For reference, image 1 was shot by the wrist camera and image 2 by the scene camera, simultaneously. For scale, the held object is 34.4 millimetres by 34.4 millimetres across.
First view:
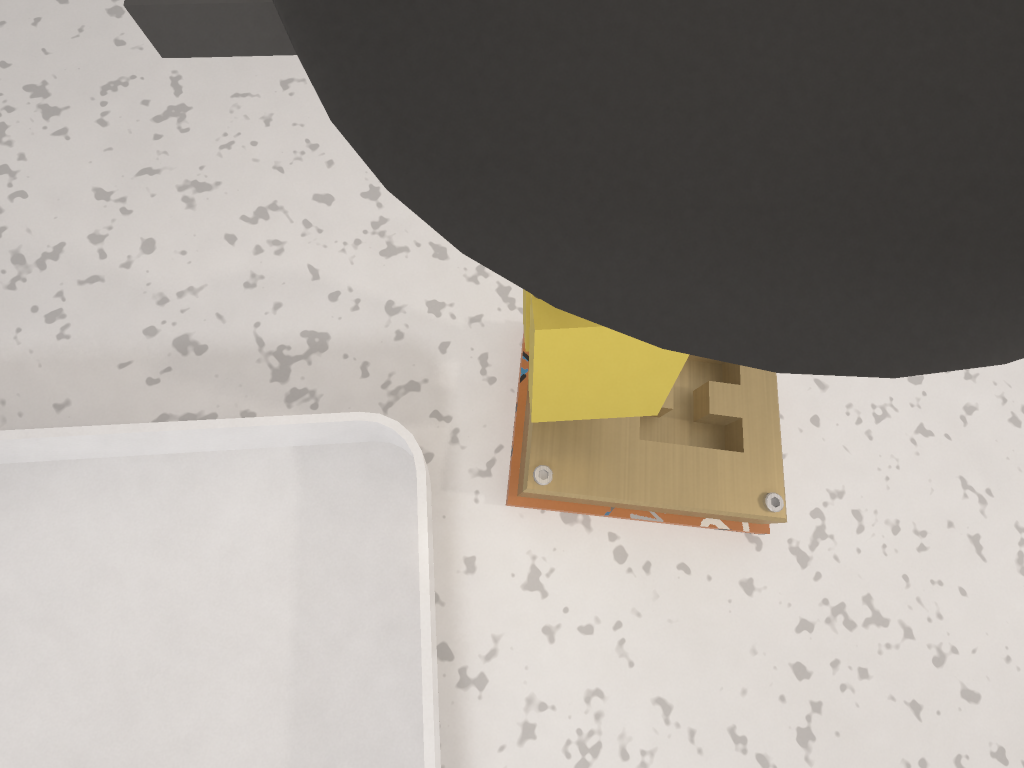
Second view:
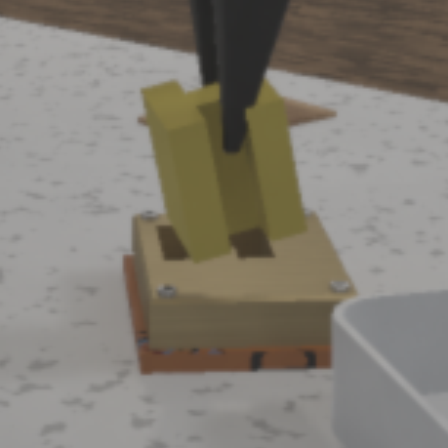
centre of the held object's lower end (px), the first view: (586,365)
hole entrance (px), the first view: (691,394)
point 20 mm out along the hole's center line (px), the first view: (722,375)
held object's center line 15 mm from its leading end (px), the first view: (592,335)
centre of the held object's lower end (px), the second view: (235,223)
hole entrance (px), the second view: (214,241)
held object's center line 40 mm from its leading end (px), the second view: (211,100)
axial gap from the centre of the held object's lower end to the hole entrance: 18.6 mm
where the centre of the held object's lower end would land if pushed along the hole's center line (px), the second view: (235,283)
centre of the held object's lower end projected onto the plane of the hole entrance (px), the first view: (571,385)
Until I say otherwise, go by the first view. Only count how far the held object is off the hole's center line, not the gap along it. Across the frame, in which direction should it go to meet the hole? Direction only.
right
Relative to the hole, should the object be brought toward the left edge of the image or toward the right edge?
It should be brought toward the right edge.
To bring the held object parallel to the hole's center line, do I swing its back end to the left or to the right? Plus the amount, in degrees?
right, 7 deg
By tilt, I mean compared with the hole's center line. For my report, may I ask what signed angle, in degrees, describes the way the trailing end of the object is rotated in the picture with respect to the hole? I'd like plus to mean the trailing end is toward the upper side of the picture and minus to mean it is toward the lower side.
+12°
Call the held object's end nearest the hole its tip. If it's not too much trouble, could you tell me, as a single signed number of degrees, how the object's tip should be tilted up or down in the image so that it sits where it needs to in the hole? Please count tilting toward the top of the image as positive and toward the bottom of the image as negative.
+12°
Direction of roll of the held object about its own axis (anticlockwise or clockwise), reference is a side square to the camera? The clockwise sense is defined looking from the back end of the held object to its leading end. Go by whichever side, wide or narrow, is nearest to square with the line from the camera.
anticlockwise
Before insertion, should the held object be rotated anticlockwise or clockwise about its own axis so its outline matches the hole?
clockwise
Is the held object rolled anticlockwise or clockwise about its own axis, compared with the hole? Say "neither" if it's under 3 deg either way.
anticlockwise
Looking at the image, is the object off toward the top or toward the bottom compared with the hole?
It's off toward the top of the image.
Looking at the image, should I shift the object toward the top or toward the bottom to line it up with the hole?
Shift it toward the bottom of the image.
